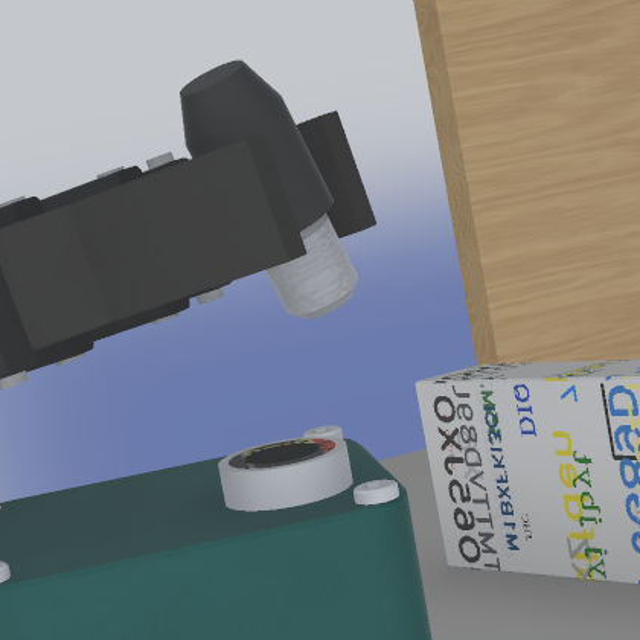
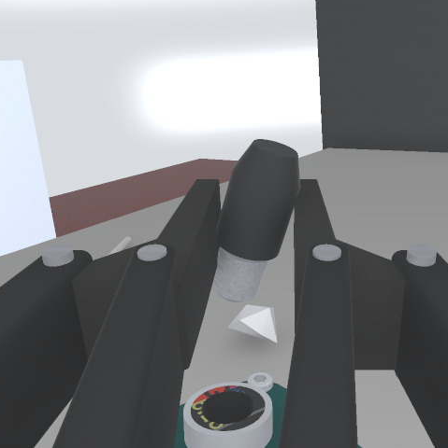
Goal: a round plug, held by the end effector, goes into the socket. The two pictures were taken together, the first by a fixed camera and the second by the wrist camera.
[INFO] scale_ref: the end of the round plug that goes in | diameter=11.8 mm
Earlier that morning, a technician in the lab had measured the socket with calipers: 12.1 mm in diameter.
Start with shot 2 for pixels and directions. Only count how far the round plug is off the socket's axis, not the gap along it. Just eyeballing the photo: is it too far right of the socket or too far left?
It's too far right.
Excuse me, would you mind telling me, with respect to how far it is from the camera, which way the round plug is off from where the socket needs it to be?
Too far from the camera
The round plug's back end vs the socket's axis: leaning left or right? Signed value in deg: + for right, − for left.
15.2
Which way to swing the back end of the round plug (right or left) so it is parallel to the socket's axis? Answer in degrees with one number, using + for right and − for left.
-15.2
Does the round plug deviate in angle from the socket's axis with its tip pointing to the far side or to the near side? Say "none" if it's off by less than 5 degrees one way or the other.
Far side
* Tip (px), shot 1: (327, 303)
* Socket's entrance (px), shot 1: (282, 453)
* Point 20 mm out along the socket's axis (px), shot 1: (258, 327)
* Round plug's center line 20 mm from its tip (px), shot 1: (267, 187)
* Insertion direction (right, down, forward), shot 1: [0.16, 0.95, 0.26]
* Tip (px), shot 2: (232, 292)
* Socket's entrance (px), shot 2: (228, 406)
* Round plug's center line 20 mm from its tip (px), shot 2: (254, 220)
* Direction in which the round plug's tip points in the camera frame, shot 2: [-0.29, 0.89, 0.36]
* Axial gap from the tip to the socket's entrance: 22.6 mm
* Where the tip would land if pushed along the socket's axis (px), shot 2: (234, 376)
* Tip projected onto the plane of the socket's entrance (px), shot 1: (353, 449)
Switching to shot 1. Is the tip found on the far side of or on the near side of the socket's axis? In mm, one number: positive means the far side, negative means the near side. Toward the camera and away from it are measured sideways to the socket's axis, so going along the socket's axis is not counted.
-6.2
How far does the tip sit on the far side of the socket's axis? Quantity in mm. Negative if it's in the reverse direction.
-6.2
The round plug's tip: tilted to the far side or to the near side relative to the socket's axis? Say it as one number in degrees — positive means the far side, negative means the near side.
10.2
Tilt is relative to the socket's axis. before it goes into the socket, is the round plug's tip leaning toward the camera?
no
